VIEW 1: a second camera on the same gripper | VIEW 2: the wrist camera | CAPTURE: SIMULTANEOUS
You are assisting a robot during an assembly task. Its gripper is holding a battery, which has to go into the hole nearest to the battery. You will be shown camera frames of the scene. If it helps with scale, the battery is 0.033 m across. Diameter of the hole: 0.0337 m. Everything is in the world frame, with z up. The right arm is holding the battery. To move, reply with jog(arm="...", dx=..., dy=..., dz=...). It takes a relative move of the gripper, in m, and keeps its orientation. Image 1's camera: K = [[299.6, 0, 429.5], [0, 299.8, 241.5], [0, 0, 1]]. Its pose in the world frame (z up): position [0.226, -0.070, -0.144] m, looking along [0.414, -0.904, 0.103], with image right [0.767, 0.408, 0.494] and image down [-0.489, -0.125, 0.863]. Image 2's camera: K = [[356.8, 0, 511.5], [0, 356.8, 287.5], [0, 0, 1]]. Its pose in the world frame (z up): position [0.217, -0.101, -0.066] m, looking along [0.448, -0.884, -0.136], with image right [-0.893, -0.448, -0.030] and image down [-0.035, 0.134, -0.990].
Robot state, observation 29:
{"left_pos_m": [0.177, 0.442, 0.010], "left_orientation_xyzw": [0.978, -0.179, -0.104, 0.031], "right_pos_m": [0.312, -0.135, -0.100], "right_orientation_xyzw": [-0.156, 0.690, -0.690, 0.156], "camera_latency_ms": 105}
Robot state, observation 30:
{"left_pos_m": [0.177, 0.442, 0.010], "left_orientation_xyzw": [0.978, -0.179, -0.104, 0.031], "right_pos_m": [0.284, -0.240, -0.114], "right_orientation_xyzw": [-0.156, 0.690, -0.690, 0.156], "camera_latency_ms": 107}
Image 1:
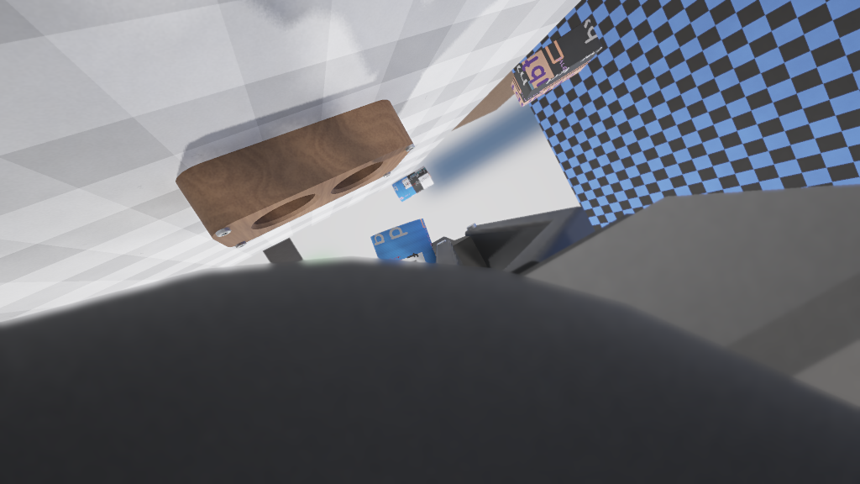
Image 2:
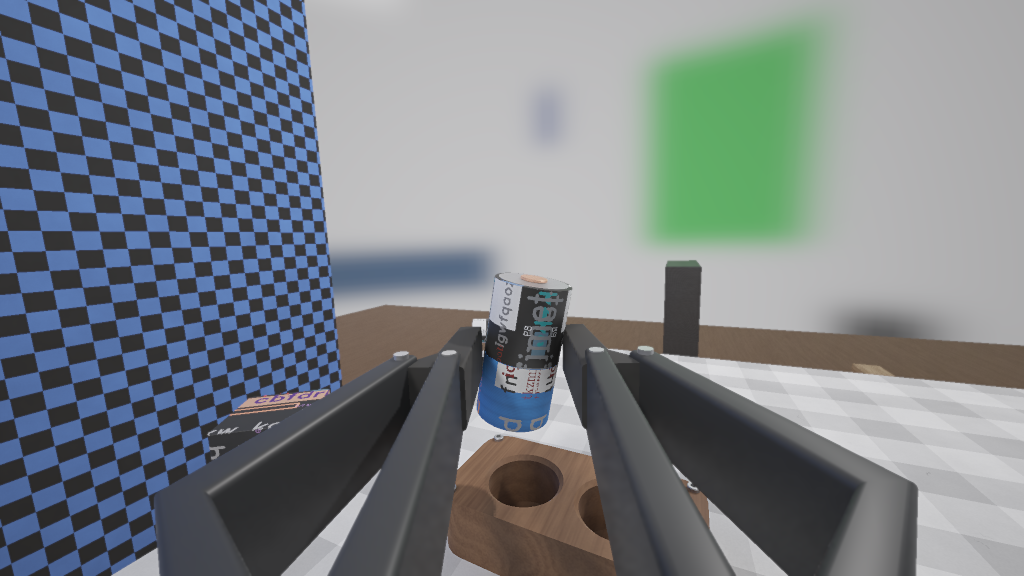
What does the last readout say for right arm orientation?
[-0.156, 0.690, -0.690, 0.156]

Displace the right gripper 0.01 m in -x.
jog(arm="right", dx=-0.010, dy=0.000, dz=0.000)
